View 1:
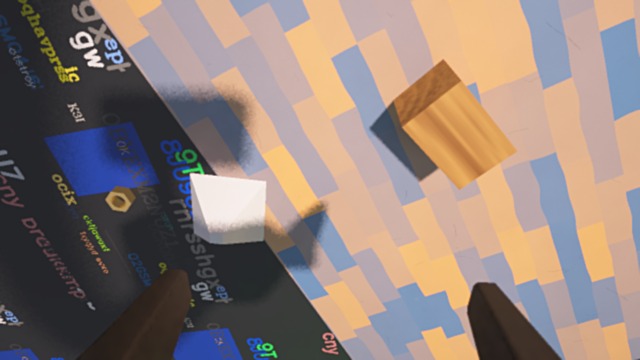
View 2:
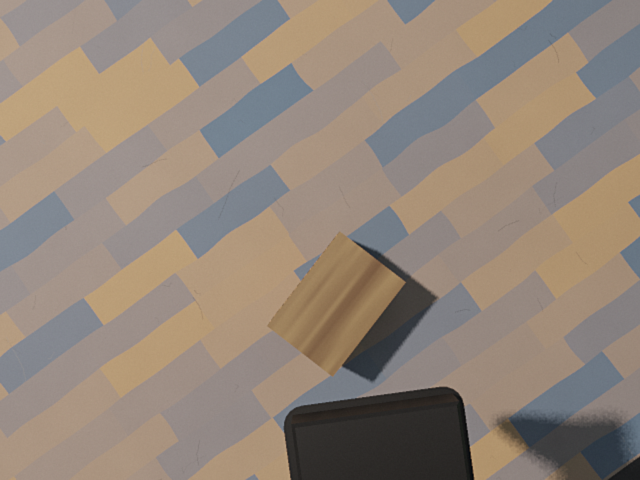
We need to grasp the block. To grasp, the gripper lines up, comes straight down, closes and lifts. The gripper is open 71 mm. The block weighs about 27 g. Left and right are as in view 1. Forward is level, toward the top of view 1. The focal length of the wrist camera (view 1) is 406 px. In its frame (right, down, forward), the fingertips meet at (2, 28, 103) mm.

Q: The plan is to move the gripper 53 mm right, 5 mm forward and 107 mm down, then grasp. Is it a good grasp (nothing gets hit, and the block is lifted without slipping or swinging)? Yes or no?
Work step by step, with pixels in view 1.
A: Open fingertips: (372, 112) and (525, 116)
Their height above the table: 17 mm
Way in: clear.
The fingers overlap it by 17 mm from their tips.
Width at the pads: 48 mm
Once gripped, the pads press on it about 10° from head-on.
Weight: about 27 g
Center of mass: (451, 123), 6 mm horizontally from the middle of where it's gripped
The pads can hold that.
Answer: Yes

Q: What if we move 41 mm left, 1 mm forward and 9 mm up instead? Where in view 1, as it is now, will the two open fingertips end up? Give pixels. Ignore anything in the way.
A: (8, 303) and (303, 316)

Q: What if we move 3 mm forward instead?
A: (187, 275) and (472, 287)
